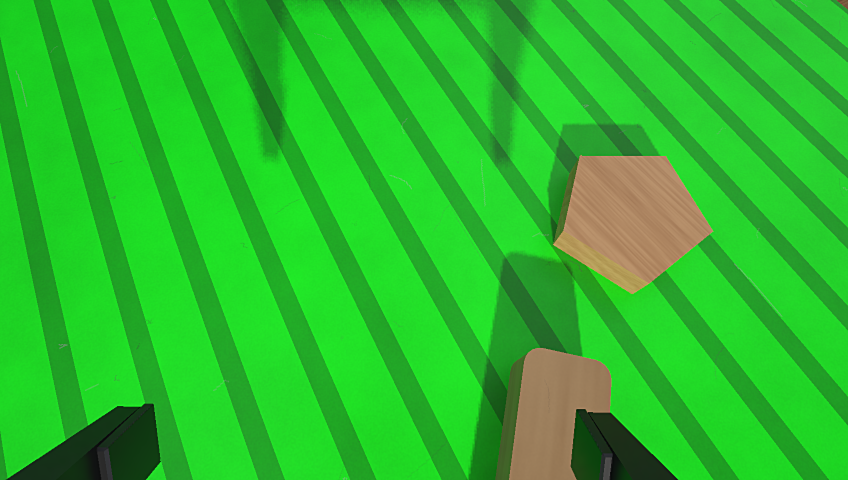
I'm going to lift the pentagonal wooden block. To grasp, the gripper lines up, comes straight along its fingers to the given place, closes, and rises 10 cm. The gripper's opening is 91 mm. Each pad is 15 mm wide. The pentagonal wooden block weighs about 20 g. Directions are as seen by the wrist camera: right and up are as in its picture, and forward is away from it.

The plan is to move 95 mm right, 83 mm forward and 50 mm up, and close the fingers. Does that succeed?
Yes
